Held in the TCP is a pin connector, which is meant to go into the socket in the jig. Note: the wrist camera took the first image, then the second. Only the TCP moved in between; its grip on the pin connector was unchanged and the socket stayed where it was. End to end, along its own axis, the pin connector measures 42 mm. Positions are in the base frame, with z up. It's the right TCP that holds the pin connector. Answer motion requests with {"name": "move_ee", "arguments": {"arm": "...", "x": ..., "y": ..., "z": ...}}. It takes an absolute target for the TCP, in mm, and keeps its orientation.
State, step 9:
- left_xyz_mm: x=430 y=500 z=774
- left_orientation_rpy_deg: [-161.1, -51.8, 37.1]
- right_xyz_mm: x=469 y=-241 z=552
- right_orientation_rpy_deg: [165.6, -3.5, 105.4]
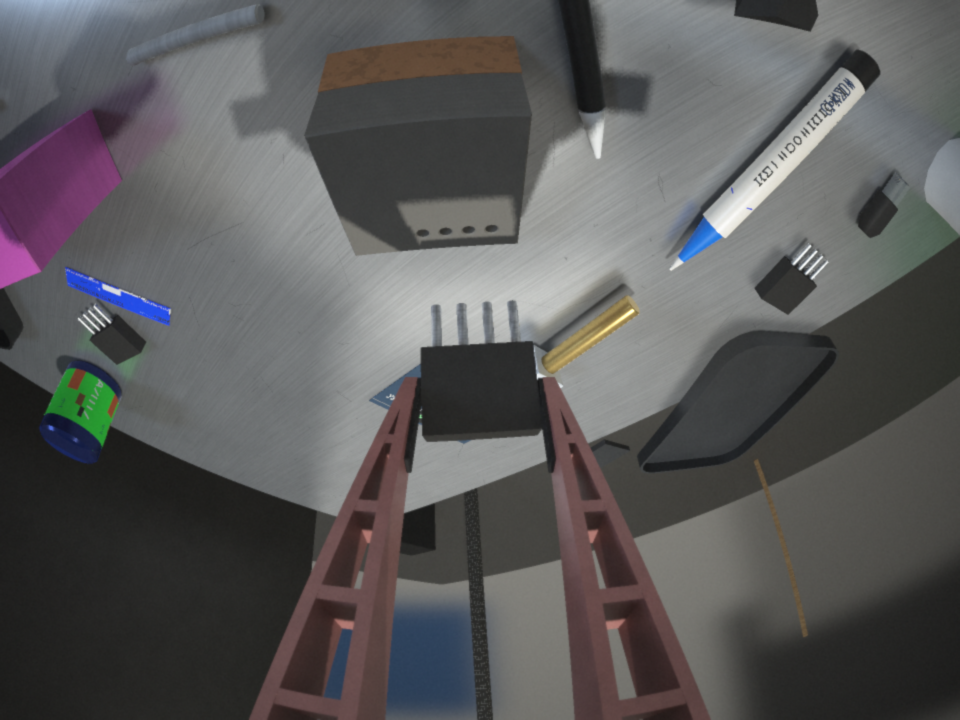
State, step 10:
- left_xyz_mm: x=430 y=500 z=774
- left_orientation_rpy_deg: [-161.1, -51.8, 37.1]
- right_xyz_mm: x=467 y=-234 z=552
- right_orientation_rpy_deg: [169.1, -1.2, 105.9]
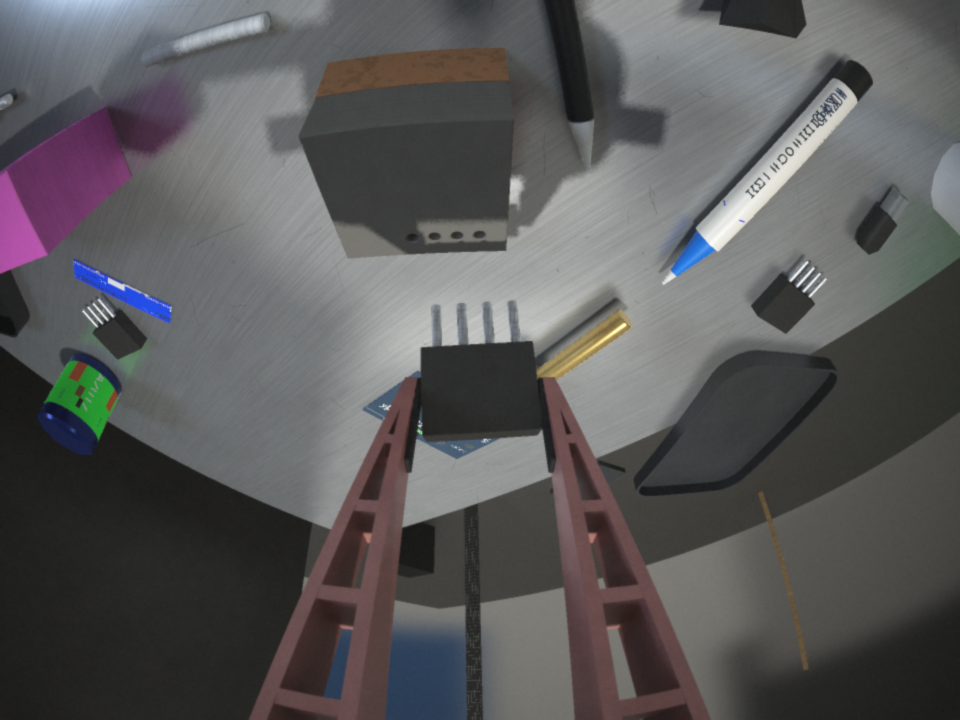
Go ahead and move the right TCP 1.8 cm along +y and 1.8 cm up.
{"name": "move_ee", "arguments": {"arm": "right", "x": 467, "y": -216, "z": 570}}
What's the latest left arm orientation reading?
[-161.1, -51.8, 37.1]
